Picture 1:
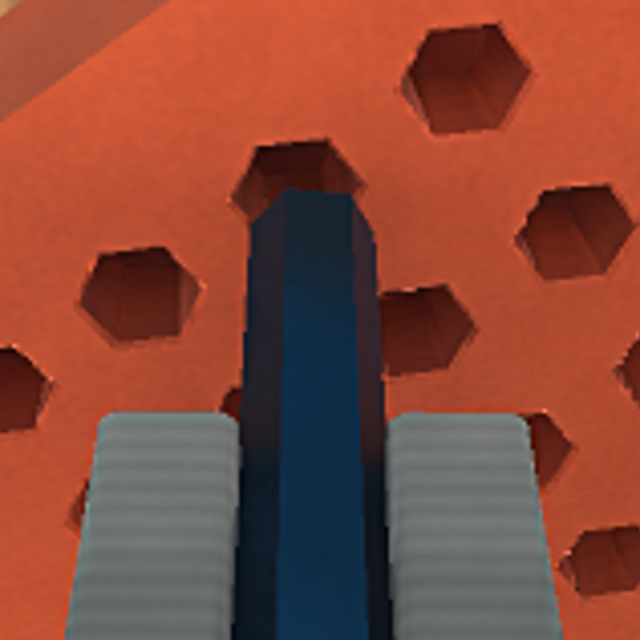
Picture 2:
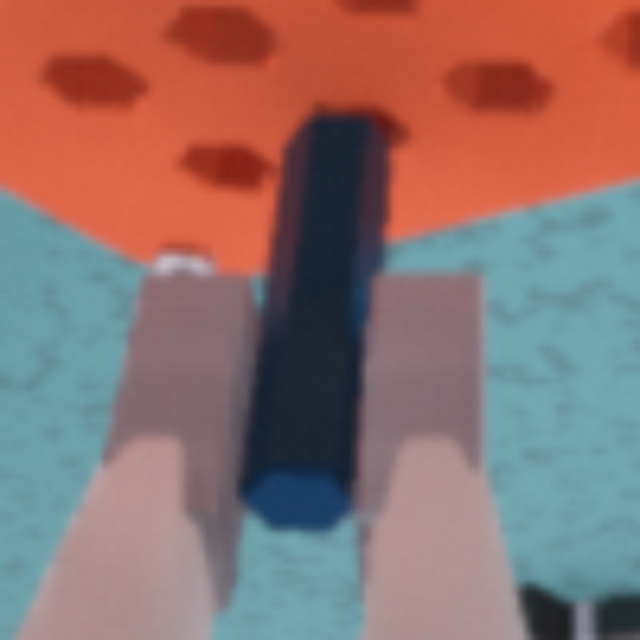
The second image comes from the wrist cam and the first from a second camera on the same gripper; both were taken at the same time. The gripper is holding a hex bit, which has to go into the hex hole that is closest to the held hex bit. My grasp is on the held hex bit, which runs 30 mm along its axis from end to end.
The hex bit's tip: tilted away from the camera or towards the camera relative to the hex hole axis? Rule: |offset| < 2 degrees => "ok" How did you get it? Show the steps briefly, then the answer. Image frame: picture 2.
If it were straight, the hex bit would be seen about 62° from end-on
It's seen about 46° from end-on
Its back end leans 62 - 46 = 16° towards the camera, so its tip points away from the camera
Answer: away
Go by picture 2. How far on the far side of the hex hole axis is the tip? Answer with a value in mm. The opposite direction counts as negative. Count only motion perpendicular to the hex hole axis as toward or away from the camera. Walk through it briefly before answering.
Picture 2: tip at (339, 142), hex hole at (355, 132)
Picture 1: tip at (312, 224), hex hole at (297, 194)
Let g be the gap along the axis, d the offset away from picture 2's camera, and s the offset to the right in picture 2
s ≈ -1.1 mm
In picture 2 it looks 0.9 mm out along the axis: 0.88 g + 0.48 d = 0.9
In picture 1 it looks 2.0 mm out along the axis: 0.5 g - 0.83 d - 0.24 s = 2.0
Solving: g = 1.6 mm, d = -1.1 mm
Answer: -1.1
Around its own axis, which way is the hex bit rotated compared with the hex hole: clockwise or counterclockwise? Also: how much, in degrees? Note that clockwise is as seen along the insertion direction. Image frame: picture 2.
clockwise, 11 degrees
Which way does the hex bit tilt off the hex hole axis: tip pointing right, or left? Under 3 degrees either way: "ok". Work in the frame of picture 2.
ok
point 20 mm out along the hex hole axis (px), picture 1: (326, 391)
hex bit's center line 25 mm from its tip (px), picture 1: (313, 596)
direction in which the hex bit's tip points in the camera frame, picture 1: [0.01, -0.65, 0.76]
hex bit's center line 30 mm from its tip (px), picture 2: (300, 499)
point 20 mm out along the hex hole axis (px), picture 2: (315, 386)
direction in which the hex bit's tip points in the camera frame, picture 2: [0.00, -0.63, 0.78]
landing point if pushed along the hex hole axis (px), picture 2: (342, 122)
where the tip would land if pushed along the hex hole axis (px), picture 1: (310, 211)
